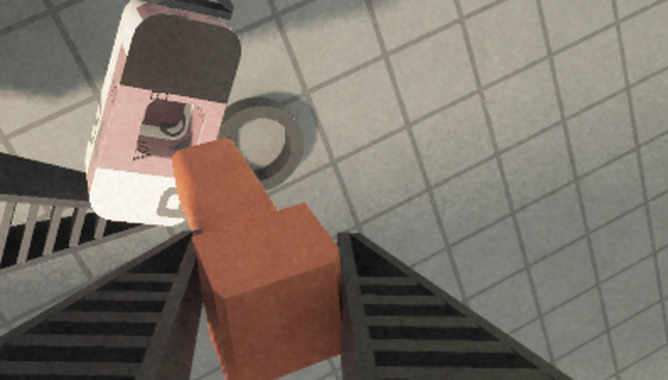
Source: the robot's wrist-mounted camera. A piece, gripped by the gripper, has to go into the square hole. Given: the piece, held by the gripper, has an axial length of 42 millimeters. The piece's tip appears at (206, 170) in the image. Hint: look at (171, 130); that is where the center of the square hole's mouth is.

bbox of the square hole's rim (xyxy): [134, 97, 208, 161]
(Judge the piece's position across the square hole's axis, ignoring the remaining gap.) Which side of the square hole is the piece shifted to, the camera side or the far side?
The camera side, 0.8 mm.
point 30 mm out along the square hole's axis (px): (202, 201)
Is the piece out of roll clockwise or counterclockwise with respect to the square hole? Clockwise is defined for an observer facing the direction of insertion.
counterclockwise
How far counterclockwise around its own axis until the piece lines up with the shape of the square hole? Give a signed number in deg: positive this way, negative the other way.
-25
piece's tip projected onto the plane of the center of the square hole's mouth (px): (182, 121)
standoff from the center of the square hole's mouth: 22.8 mm
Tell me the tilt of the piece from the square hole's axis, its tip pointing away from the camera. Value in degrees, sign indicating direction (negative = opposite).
-1
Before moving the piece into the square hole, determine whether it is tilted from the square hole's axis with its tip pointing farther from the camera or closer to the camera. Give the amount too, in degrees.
closer, 1 deg
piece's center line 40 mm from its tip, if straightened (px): (274, 315)
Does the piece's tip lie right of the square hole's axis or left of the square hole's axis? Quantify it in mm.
right, 2.7 mm
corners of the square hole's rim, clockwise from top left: (150, 97), (208, 107), (192, 161), (134, 153)
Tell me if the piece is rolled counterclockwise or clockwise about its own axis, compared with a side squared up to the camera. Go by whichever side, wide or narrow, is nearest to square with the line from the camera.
clockwise
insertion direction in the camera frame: [-0.33, -0.26, 0.91]
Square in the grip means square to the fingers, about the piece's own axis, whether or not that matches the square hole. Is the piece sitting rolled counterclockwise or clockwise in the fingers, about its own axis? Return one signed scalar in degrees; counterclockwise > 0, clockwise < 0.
8
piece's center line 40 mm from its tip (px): (282, 316)
